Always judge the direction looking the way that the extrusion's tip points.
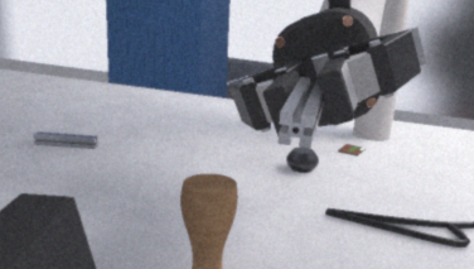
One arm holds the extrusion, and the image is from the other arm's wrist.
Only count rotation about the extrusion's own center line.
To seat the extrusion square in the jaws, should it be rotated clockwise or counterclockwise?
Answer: clockwise
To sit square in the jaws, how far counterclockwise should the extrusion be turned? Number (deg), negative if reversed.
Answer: -24
